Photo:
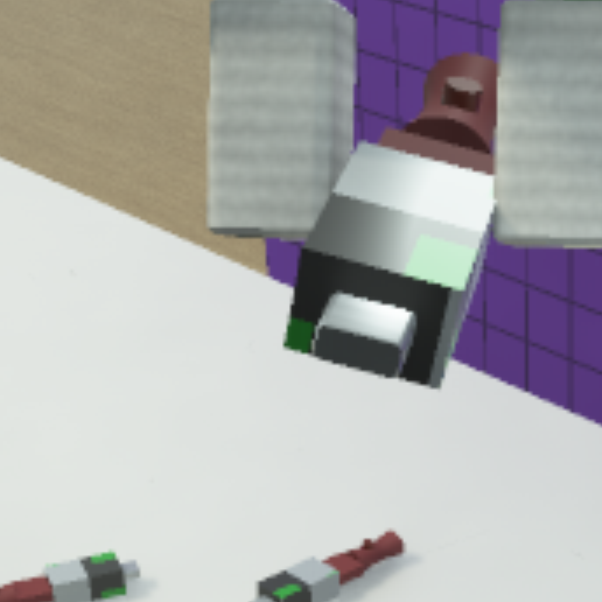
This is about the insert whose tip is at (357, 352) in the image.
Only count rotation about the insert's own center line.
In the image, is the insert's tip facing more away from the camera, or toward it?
toward
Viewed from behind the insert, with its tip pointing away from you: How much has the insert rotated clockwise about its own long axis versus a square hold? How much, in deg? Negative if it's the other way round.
-14
